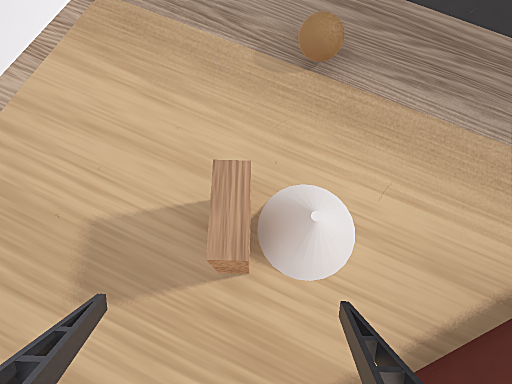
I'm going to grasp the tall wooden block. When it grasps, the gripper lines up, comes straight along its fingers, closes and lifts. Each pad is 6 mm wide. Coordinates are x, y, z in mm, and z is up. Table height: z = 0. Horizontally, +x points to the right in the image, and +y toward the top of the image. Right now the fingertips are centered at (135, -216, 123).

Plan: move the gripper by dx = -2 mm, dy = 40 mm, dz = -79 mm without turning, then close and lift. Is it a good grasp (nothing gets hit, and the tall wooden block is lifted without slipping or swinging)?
Yes.

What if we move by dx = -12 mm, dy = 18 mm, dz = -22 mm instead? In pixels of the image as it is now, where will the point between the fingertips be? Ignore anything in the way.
(201, 261)

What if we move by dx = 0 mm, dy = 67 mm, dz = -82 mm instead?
(236, 197)

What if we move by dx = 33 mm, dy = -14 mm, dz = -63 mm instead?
(297, 334)

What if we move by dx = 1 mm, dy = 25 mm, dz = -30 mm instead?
(232, 248)

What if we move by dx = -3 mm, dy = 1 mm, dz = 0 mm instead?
(214, 301)

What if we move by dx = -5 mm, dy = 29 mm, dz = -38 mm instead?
(220, 242)

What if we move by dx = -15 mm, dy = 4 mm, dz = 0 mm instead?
(181, 292)
